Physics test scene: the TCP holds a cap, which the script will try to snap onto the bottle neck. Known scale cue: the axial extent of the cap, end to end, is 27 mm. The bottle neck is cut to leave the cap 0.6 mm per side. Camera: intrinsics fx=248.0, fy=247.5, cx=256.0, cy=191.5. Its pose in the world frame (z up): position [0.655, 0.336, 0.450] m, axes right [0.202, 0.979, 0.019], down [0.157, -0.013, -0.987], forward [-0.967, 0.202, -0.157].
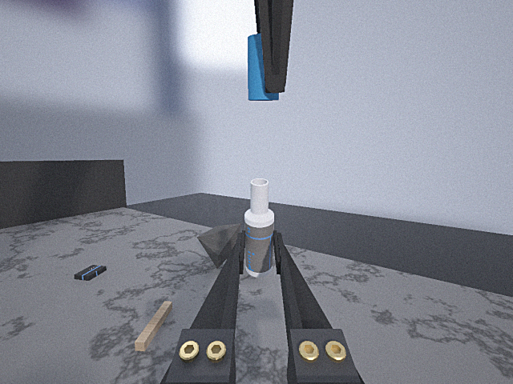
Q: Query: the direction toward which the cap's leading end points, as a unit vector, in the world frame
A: [-0.17, 0.06, -0.98]
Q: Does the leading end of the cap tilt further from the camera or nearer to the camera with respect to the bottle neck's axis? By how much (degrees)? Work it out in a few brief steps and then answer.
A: If it were straight, the cap would be seen about 84° from end-on
It's seen about 91° from end-on
Its rear end leans 91 - 84 = 7° further from the camera, so its leading end points nearer to the camera
Final answer: nearer, 7°
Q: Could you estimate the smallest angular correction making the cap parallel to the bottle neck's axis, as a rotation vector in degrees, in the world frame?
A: [1, 7, 0]
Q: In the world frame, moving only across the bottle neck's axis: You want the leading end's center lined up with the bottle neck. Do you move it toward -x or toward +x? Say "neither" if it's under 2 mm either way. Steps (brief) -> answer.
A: Move to the right ≈ -1.7 mm, along [0.22, 0.98, 0.01]
Move further from the camera ≈ 0.3 mm, along [-0.93, 0.21, 0.29]
x: -1.7 × 0.22 + 0.3 × -0.93 = -0.7 mm
Final answer: neither
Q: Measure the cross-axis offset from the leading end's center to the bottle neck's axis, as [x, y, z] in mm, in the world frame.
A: [-0.6, -1.6, 0.1]
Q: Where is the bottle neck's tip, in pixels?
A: (259,181)
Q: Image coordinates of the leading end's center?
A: (263,100)
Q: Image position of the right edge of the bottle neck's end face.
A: (268,181)
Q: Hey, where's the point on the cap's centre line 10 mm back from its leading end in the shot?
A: (263,78)
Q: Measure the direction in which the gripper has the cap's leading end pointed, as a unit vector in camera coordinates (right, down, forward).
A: [0.01, 0.95, 0.33]
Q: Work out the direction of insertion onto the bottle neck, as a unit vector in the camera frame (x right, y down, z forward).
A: [0.00, 0.90, 0.44]
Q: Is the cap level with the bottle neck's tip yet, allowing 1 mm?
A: no
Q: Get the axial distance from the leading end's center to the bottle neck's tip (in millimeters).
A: 43.9 mm
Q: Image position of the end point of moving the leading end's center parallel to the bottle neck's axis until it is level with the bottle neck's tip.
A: (262,182)
